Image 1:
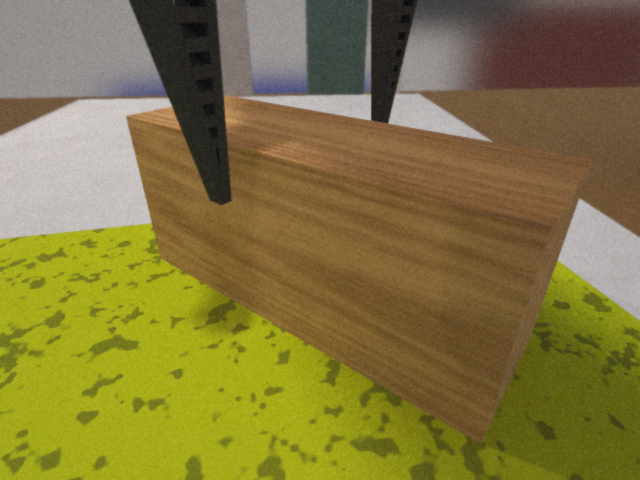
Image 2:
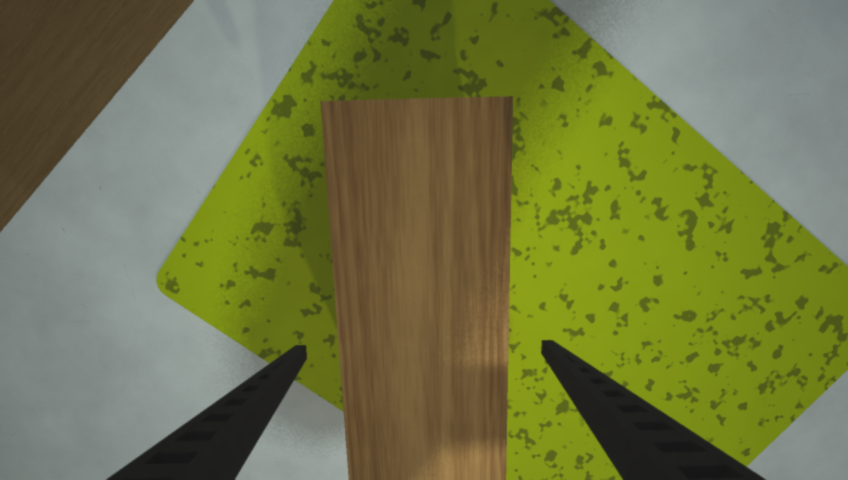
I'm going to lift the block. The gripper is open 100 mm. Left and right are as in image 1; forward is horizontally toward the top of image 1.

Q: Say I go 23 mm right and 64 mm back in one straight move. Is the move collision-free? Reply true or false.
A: false
